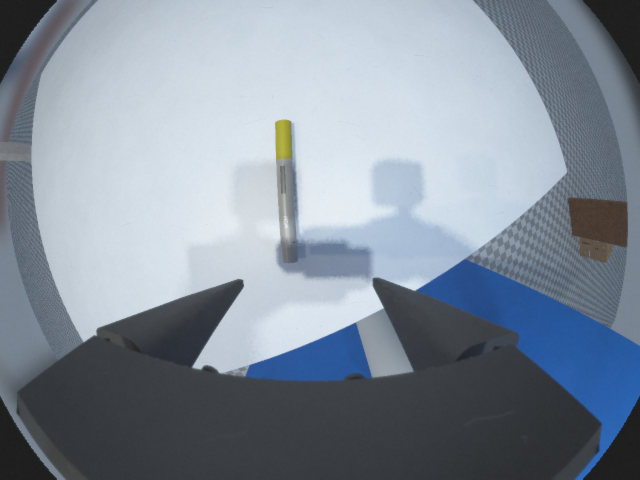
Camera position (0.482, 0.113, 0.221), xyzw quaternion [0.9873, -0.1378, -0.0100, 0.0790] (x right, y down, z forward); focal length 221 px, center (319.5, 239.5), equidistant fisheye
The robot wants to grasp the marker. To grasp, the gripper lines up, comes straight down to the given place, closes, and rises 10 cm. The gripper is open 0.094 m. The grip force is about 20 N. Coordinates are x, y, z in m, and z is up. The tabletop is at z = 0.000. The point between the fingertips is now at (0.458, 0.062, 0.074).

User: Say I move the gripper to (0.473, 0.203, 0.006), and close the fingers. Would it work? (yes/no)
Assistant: yes

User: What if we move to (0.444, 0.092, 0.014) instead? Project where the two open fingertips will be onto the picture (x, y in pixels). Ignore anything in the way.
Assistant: (241, 238) and (337, 236)

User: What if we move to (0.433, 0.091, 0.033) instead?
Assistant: (224, 245) and (326, 243)

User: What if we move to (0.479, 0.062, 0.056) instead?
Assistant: (274, 269) and (392, 266)

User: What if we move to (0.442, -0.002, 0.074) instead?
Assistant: (256, 354) and (367, 354)
